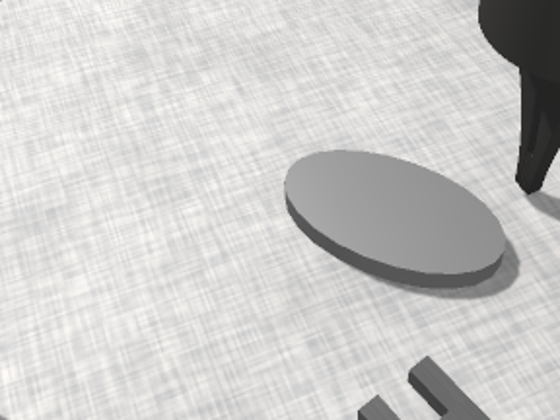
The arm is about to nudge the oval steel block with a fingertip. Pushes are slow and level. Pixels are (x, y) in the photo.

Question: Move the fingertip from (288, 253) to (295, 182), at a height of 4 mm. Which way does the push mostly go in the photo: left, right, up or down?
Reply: up

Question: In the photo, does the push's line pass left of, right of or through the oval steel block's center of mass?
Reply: Left of it

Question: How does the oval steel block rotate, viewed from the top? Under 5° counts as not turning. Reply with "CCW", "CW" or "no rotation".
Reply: CW
